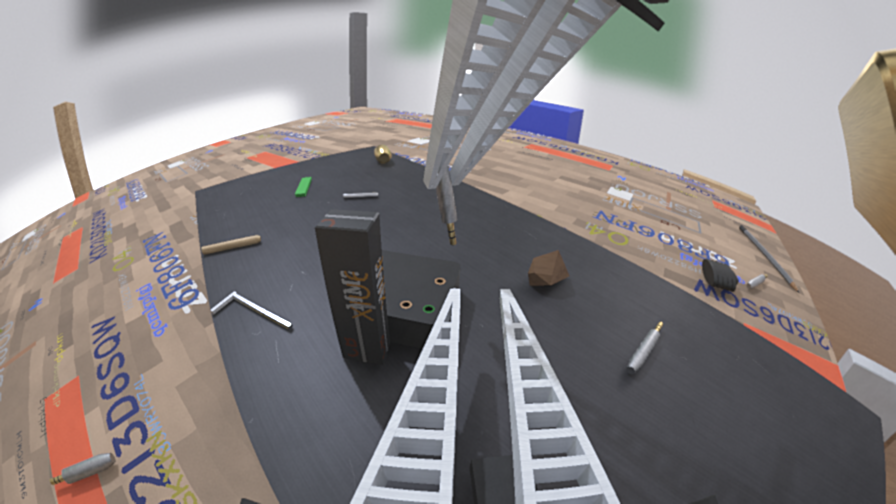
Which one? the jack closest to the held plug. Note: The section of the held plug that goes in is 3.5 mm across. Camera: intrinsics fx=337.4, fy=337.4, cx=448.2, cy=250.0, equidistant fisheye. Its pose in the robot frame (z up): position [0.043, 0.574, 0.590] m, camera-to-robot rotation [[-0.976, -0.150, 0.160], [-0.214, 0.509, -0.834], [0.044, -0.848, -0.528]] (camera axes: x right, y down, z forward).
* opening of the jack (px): [440, 281]
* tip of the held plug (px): [453, 244]
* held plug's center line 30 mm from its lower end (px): [444, 190]
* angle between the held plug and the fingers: 39°
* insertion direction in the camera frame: [-0.04, 0.85, 0.53]
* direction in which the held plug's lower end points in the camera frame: [0.15, 0.86, 0.49]

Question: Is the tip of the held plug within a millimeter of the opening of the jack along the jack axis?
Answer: no
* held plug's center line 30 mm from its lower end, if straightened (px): [456, 190]
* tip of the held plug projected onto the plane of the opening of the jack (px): [451, 280]

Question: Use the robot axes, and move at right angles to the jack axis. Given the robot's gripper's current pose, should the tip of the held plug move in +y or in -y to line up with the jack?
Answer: +y

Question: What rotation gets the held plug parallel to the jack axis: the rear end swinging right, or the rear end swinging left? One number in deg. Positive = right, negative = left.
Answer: 11

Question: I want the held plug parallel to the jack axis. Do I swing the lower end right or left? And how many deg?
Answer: left, 11°

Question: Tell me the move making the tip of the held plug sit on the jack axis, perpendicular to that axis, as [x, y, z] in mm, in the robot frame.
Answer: [5.9, 2.4, 0.0]

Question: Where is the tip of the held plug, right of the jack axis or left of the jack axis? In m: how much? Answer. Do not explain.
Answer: right, 0.0062 m

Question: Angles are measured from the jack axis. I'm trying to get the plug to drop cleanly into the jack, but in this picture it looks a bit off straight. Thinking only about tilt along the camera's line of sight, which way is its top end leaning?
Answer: Away from the camera

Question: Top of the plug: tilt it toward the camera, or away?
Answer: Toward

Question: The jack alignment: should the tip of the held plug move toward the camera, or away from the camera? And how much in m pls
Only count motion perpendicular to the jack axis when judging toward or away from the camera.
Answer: toward, 0.0012 m
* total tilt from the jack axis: 11°
